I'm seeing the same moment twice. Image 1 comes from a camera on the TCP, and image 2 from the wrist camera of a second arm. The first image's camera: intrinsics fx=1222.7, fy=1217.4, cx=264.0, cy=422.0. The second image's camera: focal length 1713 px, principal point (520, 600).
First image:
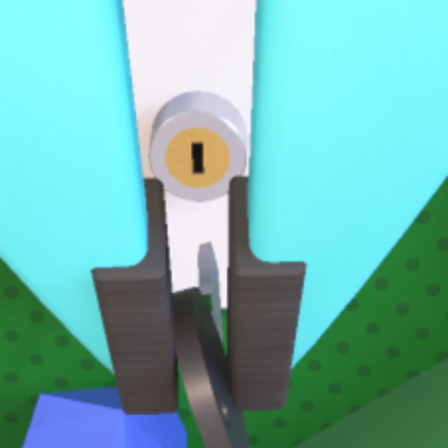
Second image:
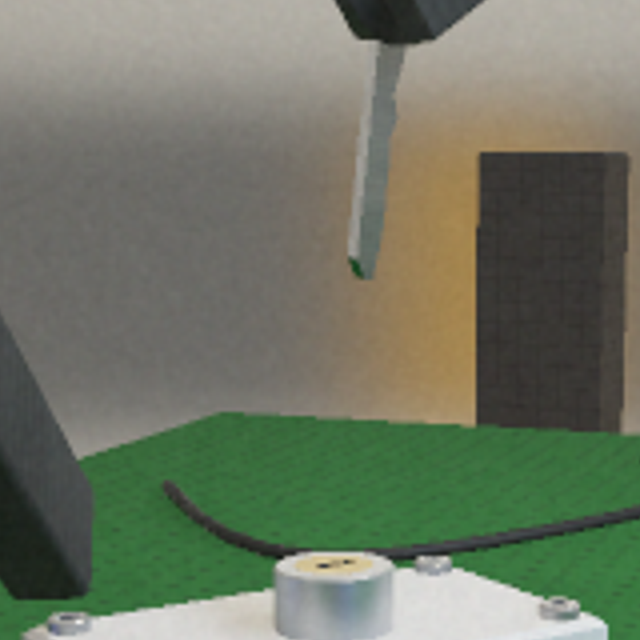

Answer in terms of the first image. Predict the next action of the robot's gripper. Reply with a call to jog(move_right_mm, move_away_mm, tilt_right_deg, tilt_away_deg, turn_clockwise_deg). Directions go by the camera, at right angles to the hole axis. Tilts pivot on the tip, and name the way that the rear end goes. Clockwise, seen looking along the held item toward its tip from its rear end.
jog(-2.7, 4.5, -2, 6, 16)
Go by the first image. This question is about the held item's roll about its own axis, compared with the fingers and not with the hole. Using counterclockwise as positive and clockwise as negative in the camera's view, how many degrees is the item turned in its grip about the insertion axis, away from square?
+16°
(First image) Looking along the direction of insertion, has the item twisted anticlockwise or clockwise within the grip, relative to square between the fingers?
anticlockwise
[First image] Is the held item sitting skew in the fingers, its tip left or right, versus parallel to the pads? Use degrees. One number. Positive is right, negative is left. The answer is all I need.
0
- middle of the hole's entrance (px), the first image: (197, 158)
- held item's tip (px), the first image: (206, 248)
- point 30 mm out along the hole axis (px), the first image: (191, 232)
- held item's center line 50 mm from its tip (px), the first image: (212, 404)
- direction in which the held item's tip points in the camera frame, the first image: [-0.06, -0.50, 0.86]
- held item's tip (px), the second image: (364, 278)
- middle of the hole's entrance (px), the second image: (333, 564)
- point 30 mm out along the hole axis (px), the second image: (330, 369)
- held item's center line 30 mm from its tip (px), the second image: (385, 67)
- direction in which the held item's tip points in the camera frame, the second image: [-0.12, 0.96, 0.23]
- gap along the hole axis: 43.3 mm
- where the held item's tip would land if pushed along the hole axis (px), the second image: (368, 565)
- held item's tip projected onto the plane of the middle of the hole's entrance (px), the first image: (213, 136)
